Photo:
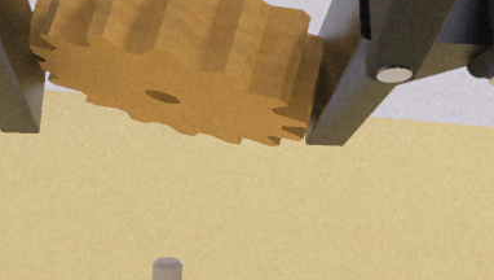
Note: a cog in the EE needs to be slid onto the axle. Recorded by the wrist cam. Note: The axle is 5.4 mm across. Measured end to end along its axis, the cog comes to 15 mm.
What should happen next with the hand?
Tilt the cog's rear end 14° to the left and 20° toward the viewer, pivoting on its leading end. Move the cog 1.9 mm to the right and 2.4 mm toward the viewer. Then push it straight on.
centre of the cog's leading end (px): (162,97)
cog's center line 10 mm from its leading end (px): (178,44)
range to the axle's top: 13.6 cm
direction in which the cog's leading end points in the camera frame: [-0.28, 0.94, -0.21]
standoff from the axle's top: 28.3 mm
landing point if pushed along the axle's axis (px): (156,255)
